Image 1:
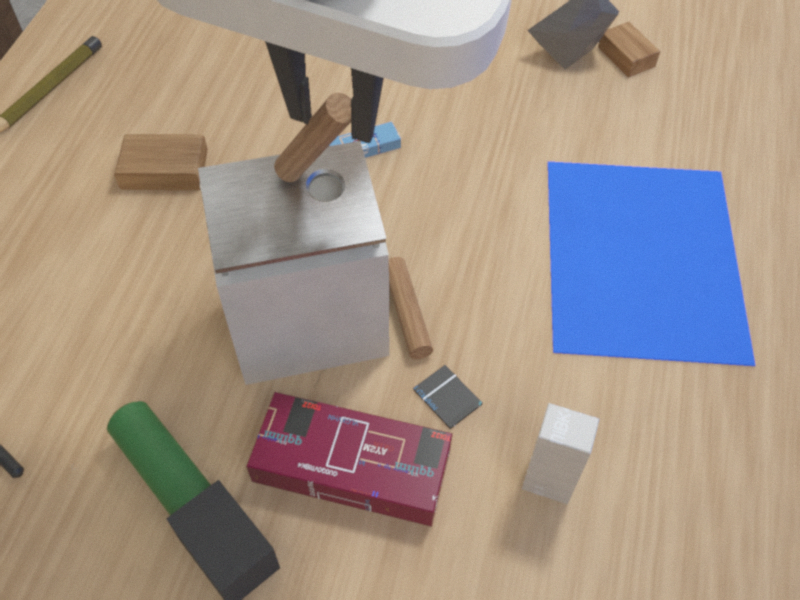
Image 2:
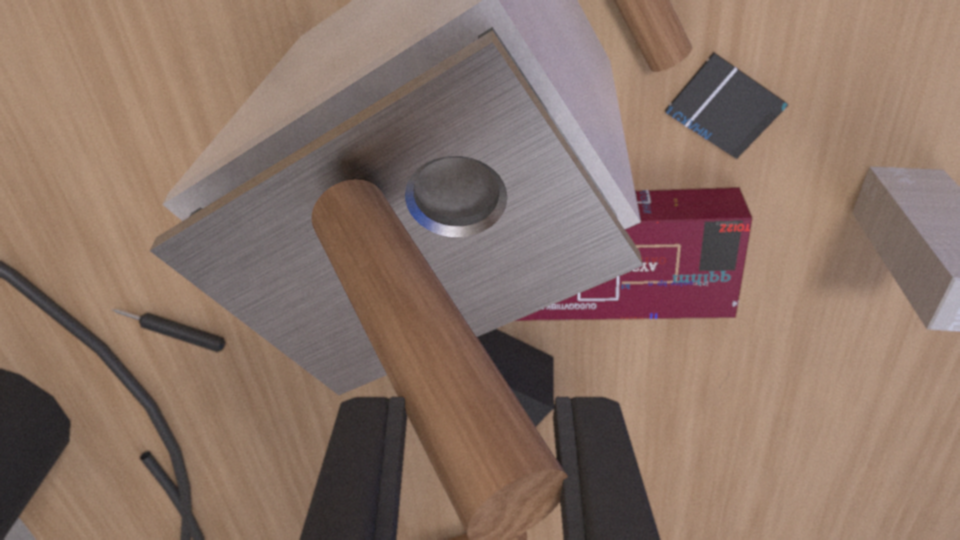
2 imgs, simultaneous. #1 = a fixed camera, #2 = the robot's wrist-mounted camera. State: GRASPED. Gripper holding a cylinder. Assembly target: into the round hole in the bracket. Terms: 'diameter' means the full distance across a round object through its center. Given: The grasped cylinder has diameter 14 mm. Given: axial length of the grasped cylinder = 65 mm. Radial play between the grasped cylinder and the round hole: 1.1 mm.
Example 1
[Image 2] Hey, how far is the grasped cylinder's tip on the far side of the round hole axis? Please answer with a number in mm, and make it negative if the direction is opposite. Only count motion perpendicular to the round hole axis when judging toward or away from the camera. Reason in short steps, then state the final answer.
Image 2: tip at (349, 212), round hole at (456, 198)
Image 1: tip at (287, 168), round hole at (325, 185)
Let g be the gap along the axis, d the offset away from image 2's camera, and s the offset to the right in image 2
s ≈ -19.0 mm
In image 2 it looks 3.4 mm out along the axis: 0.62 g + 0.78 d + 0.09 s = 3.4
In image 1 it looks 9.0 mm out along the axis: 0.55 g - 0.69 d - 0.48 s = 9.0
Solving: g = 4.0 mm, d = 3.4 mm
=> 3.4
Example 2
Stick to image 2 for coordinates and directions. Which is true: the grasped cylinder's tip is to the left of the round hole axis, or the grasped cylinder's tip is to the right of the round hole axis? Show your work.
Tip at (349, 212), round hole at (456, 198)
Gap along the axis ≈ 4.1 mm
Pushed straight in, it lands at (352, 198)
Its miss has a component of 103.1 px to the left
Scale that way ≈ 5.43 px/mm
Offset = 103.1 / 5.43 = 19.0 mm
=> Left
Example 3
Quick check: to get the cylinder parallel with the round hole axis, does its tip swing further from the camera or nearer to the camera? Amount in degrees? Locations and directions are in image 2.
Nearer, 6 deg
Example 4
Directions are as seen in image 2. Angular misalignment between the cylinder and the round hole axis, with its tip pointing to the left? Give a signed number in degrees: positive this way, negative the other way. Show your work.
Tip at (349, 212)
50 mm back along its center line: (467, 418)
If it were straight, that would be at (298, 455)
The difference has a component of 163.6 px to the right
At about 7.59 px/mm, that's 163.6 / 7.59 = 21.6 mm
Its back end leans asin(21.6 / 50) = 26° that way, so its tip points to the left
=> 26
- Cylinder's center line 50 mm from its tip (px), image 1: (328, 122)
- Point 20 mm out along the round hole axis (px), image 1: (324, 161)
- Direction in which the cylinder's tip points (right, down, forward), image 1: [-0.46, 0.27, 0.85]
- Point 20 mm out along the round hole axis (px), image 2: (453, 273)
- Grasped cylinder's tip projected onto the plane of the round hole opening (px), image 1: (288, 173)
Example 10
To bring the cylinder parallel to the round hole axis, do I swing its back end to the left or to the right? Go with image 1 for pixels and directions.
Left
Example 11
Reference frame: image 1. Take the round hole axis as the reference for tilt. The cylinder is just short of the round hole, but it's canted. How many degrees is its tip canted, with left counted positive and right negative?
+24°
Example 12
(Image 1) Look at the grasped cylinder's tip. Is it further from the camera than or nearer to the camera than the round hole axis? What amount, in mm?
Further, 8.7 mm
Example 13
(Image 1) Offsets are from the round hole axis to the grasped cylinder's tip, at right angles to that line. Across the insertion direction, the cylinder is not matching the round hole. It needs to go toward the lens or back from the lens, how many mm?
Toward the lens, 8.7 mm.
